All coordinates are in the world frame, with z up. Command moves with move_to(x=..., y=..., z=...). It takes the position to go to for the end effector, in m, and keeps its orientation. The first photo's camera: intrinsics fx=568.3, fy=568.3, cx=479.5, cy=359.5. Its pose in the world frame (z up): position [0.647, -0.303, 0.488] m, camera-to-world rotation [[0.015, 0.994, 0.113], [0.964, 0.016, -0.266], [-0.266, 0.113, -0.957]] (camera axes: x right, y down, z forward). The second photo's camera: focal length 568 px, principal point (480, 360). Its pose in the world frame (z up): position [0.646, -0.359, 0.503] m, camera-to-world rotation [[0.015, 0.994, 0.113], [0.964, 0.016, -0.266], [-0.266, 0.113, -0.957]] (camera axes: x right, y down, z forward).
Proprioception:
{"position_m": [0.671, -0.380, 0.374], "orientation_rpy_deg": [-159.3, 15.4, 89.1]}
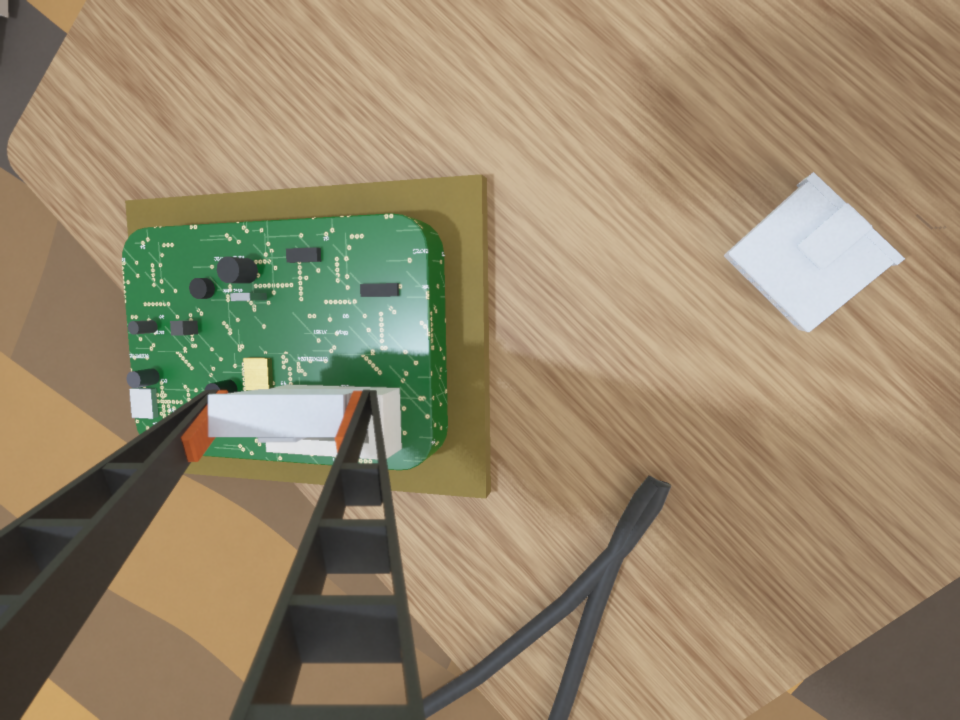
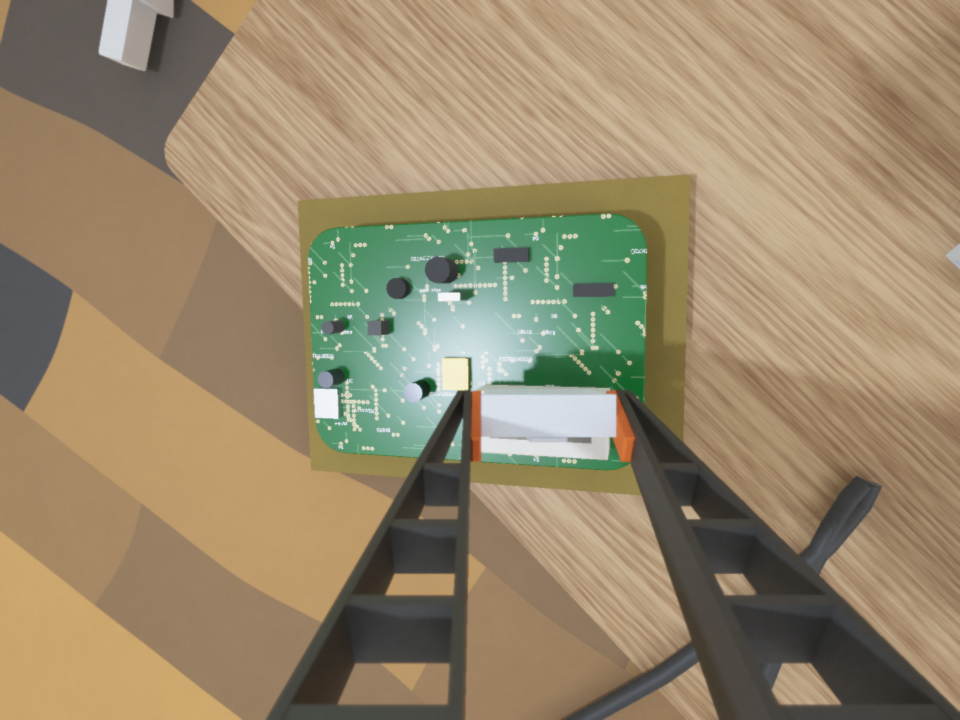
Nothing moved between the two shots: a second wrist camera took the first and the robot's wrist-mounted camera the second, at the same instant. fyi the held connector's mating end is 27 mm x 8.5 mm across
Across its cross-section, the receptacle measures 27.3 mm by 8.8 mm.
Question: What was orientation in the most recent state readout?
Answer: [-159.3, 15.4, 89.1]
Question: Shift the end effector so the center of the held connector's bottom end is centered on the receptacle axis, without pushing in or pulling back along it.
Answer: move_to(x=0.677, y=-0.380, z=0.374)
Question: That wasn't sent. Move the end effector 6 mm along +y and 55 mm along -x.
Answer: move_to(x=0.616, y=-0.374, z=0.374)
